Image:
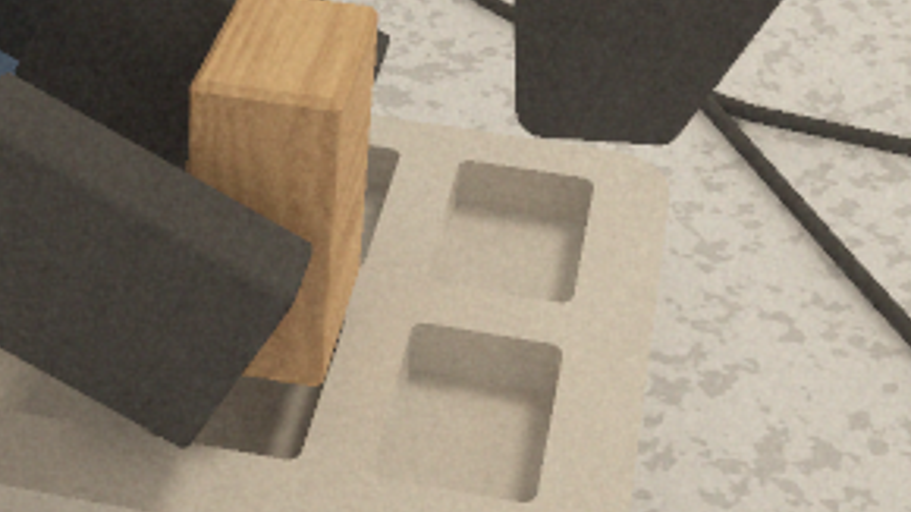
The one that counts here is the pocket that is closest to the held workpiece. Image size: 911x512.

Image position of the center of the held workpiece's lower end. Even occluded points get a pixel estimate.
[272, 319]

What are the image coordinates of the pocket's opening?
[248, 369]

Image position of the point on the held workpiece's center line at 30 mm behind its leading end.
[286, 84]

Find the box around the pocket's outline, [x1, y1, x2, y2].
[139, 285, 349, 462]

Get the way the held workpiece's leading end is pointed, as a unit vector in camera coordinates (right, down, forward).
[-0.06, 0.92, 0.39]

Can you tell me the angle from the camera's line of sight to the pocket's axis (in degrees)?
49°

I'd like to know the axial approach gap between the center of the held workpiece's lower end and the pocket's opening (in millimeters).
3.0 mm

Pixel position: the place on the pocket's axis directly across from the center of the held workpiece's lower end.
[248, 348]

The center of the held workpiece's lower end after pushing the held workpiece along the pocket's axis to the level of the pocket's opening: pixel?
[272, 340]

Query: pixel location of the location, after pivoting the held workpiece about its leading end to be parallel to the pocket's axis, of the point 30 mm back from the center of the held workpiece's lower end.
[278, 96]

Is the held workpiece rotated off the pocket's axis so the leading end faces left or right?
Left

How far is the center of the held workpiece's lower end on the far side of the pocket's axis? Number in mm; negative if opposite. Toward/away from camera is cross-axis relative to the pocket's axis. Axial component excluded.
+5.0

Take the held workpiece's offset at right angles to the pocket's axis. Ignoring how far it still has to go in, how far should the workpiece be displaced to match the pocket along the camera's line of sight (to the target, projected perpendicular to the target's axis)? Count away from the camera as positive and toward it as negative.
-5.0 mm

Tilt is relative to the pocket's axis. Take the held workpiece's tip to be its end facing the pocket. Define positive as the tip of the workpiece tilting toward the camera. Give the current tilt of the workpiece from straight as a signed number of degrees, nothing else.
5

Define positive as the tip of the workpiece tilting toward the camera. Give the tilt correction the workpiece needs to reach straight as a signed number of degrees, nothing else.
-5

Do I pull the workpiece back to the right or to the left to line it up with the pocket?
left

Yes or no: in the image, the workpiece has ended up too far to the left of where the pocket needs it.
No

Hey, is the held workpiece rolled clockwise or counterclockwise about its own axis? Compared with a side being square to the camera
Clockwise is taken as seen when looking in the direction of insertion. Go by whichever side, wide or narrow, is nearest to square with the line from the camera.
Clockwise

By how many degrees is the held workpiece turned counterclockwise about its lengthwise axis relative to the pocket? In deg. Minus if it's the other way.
+2
